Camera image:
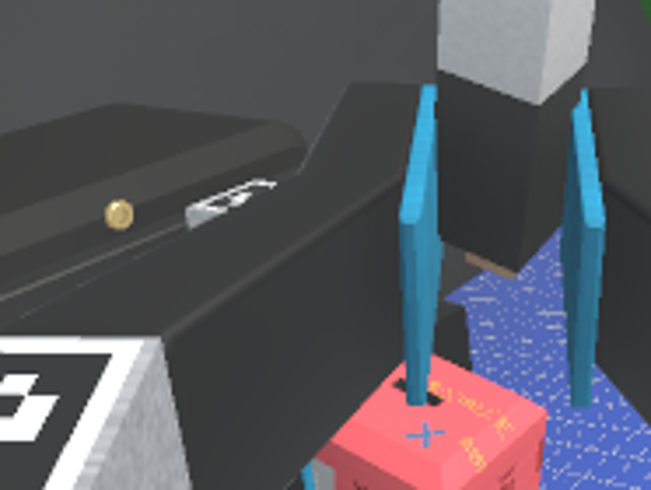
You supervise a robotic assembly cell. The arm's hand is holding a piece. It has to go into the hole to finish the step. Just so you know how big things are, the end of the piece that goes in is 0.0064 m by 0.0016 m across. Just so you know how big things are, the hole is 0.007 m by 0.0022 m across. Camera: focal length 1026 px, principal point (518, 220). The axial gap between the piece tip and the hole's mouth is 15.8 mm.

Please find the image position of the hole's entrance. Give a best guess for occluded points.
(417, 392)
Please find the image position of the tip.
(491, 267)
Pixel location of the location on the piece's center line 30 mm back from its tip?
(515, 39)
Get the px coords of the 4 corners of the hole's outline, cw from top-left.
(388, 385), (400, 377), (446, 399), (434, 408)
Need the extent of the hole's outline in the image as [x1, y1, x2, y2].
[388, 377, 446, 408]
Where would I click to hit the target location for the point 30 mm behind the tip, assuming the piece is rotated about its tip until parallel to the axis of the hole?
(511, 17)
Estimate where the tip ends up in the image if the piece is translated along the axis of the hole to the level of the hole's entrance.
(483, 377)
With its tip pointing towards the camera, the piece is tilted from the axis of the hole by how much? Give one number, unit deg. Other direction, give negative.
-12
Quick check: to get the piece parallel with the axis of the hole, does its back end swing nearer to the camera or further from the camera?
further
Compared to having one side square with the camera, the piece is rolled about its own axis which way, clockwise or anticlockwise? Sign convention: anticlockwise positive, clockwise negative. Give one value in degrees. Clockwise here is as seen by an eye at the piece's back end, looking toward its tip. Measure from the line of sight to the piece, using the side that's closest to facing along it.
-26
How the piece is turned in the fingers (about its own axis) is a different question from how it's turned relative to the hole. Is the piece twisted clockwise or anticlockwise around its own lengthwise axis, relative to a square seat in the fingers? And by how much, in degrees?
clockwise, 29°
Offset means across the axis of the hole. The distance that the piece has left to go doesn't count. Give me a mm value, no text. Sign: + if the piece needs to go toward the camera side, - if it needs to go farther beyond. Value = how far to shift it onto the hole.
4
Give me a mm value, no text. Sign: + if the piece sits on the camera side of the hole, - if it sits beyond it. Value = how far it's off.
-4
